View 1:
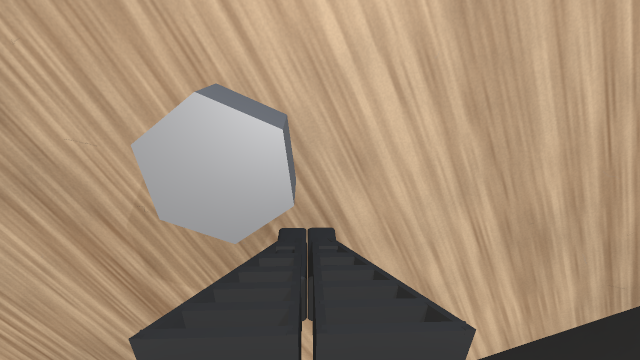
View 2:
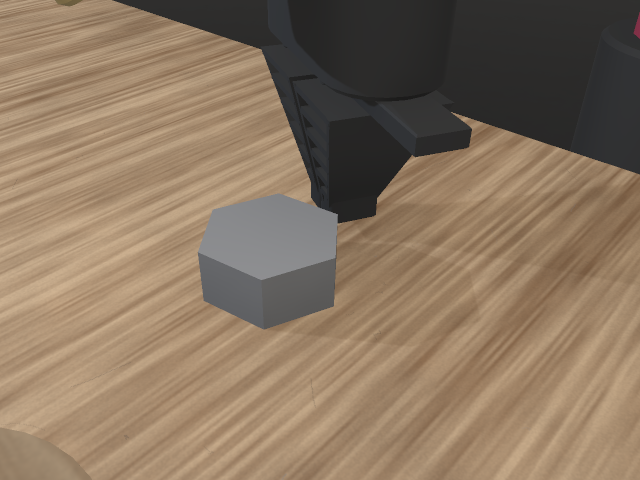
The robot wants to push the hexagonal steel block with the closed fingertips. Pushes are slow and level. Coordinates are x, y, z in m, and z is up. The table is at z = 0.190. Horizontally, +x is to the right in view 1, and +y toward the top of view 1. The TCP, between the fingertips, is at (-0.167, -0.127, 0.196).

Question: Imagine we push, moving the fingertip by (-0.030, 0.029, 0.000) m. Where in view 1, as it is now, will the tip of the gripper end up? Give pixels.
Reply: (214, 177)

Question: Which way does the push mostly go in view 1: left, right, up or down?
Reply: left

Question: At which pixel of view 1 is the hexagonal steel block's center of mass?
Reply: (225, 164)

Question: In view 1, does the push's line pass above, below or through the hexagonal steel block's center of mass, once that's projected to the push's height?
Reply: Below it

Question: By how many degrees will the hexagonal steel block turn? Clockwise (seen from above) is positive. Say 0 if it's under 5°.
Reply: 41
